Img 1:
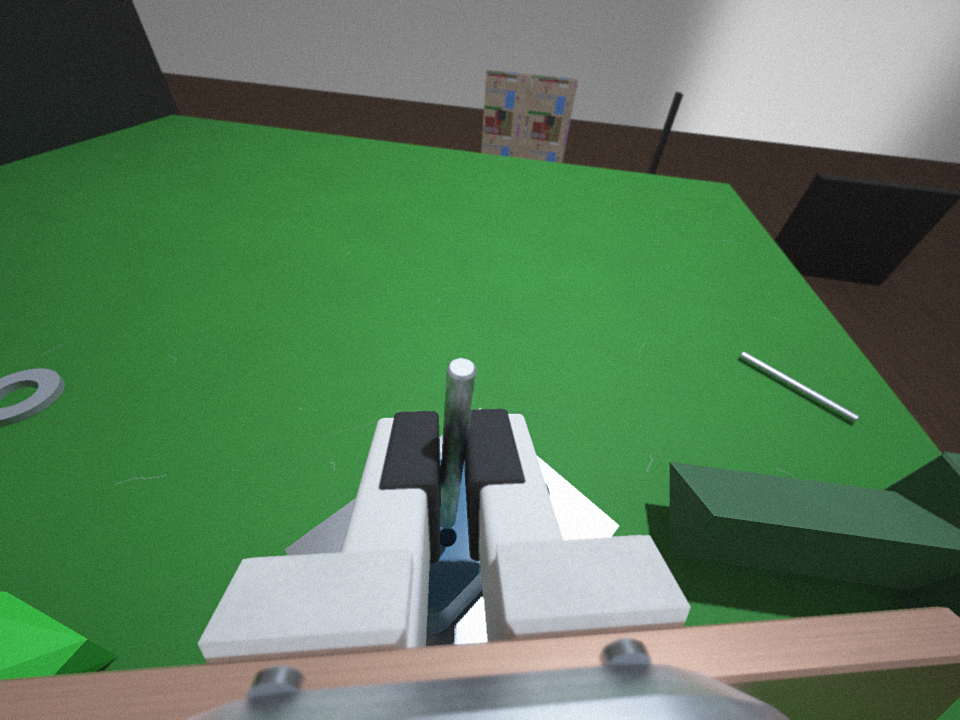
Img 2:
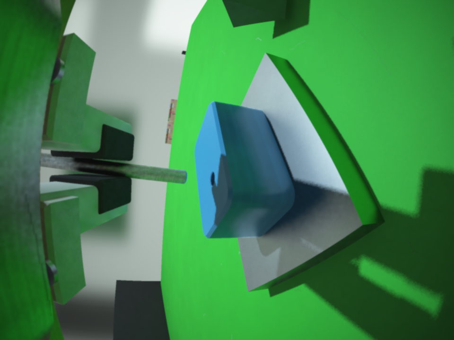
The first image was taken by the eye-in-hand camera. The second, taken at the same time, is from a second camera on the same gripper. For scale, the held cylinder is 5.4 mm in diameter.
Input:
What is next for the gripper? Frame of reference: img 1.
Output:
Swing the held cylinder's rear end 2° left, pivoting on its tip. Shift the held cylinder 0.6 mm toward the camera. Then guide it straight in.
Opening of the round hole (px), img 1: [447, 536]
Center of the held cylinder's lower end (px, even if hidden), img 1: [446, 520]
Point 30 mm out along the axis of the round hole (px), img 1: [447, 491]
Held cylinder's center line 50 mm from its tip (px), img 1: [456, 418]
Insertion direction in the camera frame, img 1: [-0.06, 0.72, 0.70]
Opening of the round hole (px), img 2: [212, 179]
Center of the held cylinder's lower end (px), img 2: [186, 177]
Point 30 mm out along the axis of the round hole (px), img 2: [136, 173]
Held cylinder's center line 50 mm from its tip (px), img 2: [62, 162]
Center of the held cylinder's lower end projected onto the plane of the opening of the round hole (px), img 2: [211, 179]
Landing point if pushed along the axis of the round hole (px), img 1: [446, 534]
